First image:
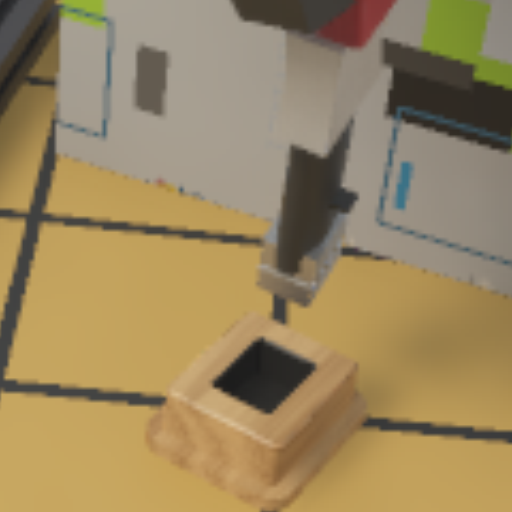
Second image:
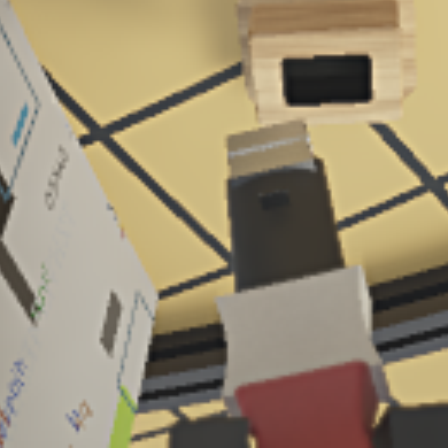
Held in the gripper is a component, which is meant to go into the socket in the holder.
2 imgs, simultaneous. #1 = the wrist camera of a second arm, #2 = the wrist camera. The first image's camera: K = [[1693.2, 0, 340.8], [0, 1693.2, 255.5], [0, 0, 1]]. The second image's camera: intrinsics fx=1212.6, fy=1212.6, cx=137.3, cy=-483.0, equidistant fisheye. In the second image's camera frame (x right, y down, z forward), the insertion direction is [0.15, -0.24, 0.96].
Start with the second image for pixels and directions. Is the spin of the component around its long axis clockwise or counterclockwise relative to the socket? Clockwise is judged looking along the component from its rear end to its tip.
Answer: counterclockwise
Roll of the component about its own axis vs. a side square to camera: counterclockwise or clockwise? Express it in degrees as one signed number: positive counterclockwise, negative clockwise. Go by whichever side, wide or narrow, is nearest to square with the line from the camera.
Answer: 6
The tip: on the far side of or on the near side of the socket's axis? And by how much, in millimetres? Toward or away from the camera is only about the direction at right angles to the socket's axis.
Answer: far side, 1.6 mm
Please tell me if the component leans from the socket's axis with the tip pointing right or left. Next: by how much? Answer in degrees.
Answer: left, 8 degrees
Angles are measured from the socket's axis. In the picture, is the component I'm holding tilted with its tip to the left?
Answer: Yes
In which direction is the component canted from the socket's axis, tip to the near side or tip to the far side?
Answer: far side
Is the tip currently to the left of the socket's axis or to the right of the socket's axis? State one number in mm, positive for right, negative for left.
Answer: -6.7
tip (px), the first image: [298, 272]
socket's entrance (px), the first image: [264, 374]
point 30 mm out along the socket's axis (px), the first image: [293, 177]
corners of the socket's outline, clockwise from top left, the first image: [211, 384], [260, 337], [317, 365], [269, 414]
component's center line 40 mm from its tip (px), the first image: [340, 23]
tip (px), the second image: [270, 146]
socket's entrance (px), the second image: [327, 80]
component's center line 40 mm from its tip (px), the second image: [304, 379]
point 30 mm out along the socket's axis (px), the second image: [320, 246]
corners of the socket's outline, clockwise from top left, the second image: [281, 59], [369, 54], [371, 101], [286, 105]
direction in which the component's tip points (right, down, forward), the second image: [0.01, -0.14, 0.99]
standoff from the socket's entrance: 11.6 mm
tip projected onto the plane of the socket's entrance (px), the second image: [275, 87]
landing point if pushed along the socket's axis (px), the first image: [287, 343]
